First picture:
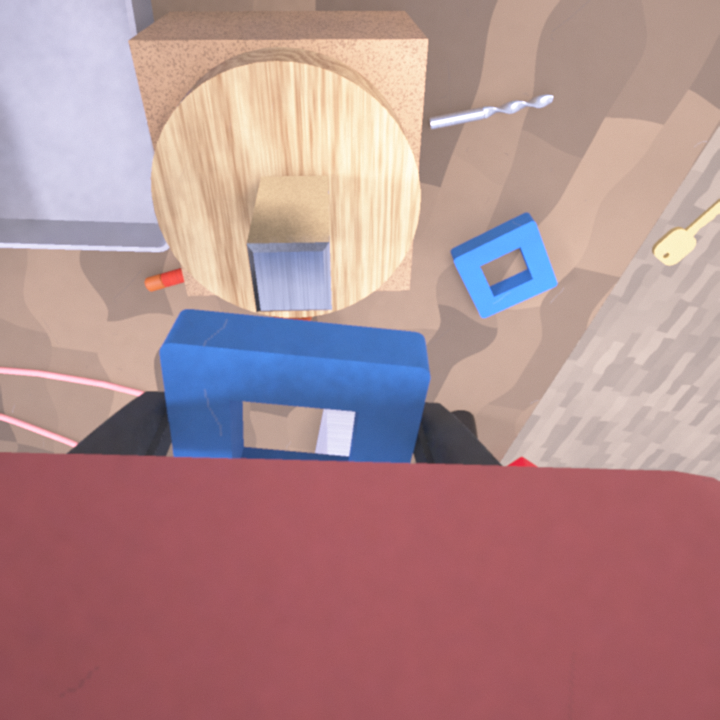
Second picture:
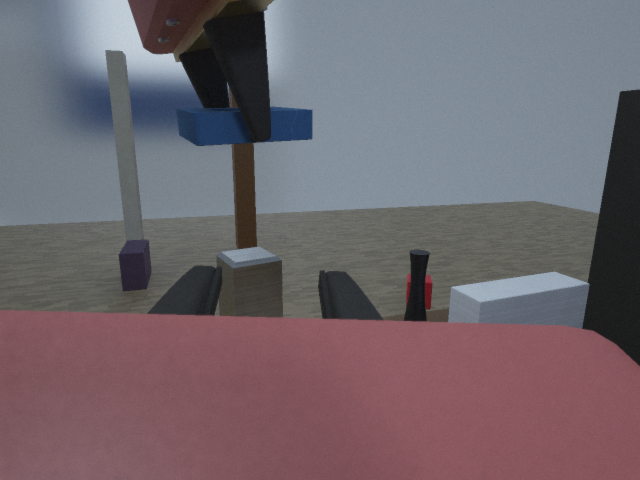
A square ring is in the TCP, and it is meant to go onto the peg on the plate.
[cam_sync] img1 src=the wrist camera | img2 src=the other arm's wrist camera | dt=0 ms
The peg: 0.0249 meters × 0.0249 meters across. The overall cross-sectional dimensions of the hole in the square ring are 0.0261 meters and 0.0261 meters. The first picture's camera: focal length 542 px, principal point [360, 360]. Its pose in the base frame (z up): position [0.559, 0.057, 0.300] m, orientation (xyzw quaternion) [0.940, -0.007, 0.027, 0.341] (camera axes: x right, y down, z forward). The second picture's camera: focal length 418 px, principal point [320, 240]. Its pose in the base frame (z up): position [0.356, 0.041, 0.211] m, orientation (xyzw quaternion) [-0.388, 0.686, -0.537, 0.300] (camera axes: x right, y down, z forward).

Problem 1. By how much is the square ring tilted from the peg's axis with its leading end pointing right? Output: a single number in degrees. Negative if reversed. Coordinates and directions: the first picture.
+5

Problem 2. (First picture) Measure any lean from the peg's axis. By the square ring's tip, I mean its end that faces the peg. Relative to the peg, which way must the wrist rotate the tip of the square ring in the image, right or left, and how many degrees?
Left, 5 degrees

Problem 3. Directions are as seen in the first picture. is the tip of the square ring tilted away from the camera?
yes

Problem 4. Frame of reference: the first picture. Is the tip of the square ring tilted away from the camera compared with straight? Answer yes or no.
yes

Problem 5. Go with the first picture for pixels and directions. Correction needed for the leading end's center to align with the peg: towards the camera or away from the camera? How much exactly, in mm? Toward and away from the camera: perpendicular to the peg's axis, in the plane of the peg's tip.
0 mm

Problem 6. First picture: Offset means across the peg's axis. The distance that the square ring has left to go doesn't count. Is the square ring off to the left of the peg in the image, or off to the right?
It's off to the right.

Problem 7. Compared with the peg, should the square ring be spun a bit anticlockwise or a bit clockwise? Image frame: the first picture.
anticlockwise

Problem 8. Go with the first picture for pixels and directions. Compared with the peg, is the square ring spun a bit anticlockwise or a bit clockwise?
clockwise
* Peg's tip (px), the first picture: [291, 281]
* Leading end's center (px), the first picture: [298, 412]
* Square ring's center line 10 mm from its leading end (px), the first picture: [293, 442]
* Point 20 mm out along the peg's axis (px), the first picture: [288, 319]
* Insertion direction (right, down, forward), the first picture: [-0.06, -0.64, 0.77]
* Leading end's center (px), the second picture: [242, 137]
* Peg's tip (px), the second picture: [248, 253]
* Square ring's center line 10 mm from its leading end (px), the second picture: [241, 115]
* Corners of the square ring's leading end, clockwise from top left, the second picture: [178, 135], [275, 130], [314, 139], [196, 146]
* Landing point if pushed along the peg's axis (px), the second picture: [247, 251]
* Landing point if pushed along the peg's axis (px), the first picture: [304, 284]

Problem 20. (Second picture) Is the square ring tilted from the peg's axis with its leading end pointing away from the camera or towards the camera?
Away

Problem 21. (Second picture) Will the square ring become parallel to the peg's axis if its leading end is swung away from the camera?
No
